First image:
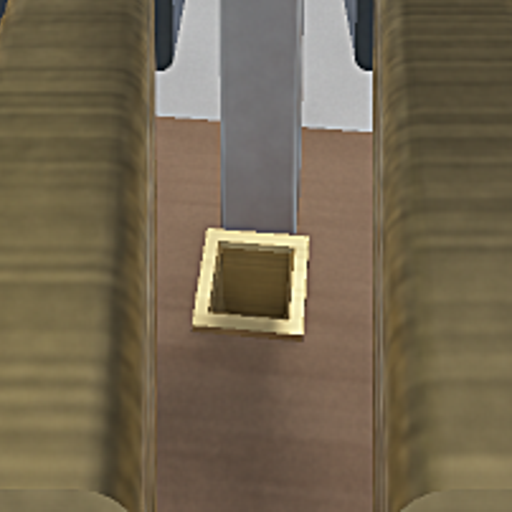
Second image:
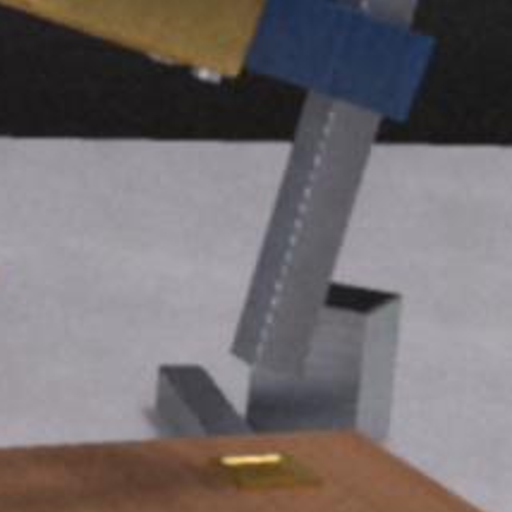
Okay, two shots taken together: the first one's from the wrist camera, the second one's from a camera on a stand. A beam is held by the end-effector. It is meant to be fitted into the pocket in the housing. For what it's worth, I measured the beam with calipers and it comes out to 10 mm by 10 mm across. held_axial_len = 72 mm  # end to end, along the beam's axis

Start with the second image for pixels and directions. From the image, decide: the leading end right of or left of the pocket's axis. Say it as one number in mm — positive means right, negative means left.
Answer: -1.4

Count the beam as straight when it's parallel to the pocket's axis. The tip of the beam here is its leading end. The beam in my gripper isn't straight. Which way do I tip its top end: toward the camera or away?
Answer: Toward the camera.

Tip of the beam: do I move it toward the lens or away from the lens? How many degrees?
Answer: Away from the lens, 7°

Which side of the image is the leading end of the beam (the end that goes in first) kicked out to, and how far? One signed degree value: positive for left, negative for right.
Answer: 12°

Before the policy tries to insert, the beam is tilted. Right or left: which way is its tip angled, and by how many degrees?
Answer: Left, 12 degrees

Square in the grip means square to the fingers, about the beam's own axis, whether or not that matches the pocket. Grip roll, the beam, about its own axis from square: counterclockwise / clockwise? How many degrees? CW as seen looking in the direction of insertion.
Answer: 5° clockwise

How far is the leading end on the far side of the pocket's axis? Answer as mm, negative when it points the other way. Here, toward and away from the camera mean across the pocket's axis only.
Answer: -2.5

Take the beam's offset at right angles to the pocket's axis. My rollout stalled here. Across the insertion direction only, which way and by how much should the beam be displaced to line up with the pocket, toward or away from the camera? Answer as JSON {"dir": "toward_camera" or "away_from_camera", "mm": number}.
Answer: {"dir": "away_from_camera", "mm": 2.5}
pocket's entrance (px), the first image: (252,279)
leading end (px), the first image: (261,206)
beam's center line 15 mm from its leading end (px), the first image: (262,109)
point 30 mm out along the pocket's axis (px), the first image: (251,136)
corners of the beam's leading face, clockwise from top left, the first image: (229,179), (300,184), (296,235), (219,229)
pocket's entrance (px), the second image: (264,467)
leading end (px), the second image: (265,364)
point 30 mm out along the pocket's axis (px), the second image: (279,302)
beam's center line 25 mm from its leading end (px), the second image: (307,227)
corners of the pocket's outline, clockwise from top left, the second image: (225,459), (278,456), (304,474), (250,477)
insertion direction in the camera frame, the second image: [-0.05, 0.96, 0.27]
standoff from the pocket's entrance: 19.3 mm
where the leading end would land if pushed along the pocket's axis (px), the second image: (255,470)
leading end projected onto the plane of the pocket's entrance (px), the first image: (261,295)

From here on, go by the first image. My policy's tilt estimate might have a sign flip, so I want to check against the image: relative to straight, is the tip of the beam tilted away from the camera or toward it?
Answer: The tip is tilted toward the camera.
